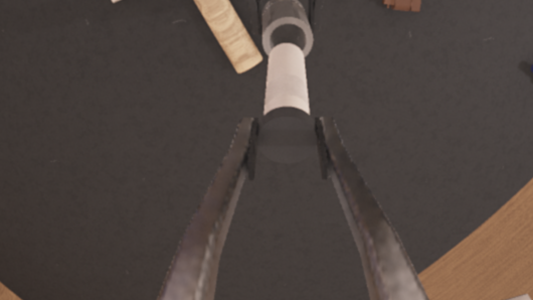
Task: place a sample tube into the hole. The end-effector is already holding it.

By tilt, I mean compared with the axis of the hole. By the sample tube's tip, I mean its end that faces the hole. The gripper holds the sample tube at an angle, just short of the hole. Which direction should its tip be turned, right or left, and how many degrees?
Left, 4 degrees
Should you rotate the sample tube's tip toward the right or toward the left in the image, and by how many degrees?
Toward the left, 4°
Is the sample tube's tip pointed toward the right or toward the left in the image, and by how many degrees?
Toward the right, 4°
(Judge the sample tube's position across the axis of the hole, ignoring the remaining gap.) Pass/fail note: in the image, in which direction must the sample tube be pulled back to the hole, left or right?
Right
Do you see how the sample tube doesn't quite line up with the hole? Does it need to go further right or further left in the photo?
It needs to go further right.
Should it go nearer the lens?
Yes
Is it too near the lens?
No
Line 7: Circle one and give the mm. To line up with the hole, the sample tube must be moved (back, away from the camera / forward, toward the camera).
Forward, toward the camera, 4.1 mm
